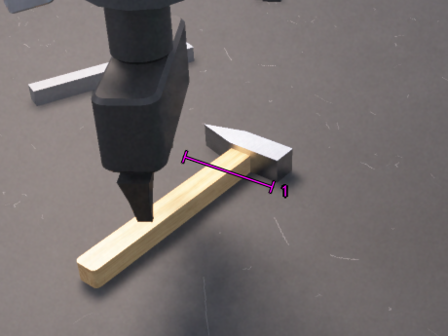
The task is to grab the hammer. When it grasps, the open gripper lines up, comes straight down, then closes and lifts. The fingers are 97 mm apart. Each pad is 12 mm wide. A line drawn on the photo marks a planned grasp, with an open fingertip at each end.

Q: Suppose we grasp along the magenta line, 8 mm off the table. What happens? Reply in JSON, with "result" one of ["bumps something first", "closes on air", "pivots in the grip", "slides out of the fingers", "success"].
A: {"result": "success"}
